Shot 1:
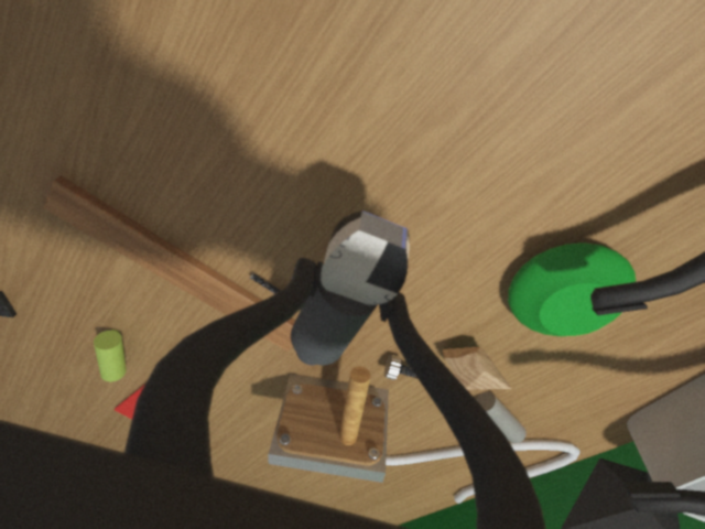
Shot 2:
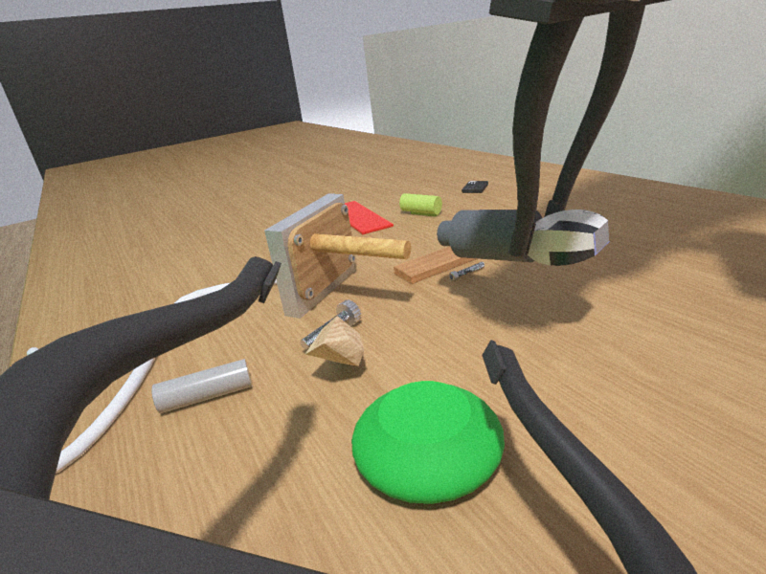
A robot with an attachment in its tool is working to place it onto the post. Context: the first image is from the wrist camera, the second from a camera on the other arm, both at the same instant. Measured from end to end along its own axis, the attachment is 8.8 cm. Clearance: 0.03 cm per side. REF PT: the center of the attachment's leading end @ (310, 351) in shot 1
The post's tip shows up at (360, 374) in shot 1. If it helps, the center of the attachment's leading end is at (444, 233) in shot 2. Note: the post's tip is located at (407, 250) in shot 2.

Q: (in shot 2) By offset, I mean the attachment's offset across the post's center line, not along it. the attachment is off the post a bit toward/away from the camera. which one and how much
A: away, 24 mm
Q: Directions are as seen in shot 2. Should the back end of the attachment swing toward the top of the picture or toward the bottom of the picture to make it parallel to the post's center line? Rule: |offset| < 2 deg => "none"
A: none
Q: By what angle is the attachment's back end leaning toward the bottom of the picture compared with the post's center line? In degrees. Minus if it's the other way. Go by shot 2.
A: -1.3
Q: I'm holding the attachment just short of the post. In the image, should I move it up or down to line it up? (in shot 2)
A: down
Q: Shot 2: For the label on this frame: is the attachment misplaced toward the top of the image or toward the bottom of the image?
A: Top
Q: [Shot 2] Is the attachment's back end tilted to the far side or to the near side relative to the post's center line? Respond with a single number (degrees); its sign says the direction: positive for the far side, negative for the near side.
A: -17.7
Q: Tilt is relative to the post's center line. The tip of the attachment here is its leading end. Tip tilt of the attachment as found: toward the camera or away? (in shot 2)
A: As found, the tip is tilted 17.7° away from the camera.
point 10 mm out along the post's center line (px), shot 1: (362, 361)
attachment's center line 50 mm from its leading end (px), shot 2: (524, 235)
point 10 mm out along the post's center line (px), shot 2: (424, 251)
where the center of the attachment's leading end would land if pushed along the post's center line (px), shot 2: (425, 232)
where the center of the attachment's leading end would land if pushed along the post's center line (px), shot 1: (309, 366)
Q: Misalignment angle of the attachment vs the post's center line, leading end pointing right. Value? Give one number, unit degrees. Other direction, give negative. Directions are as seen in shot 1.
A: -15.4
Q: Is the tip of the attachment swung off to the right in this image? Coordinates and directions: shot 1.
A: No.
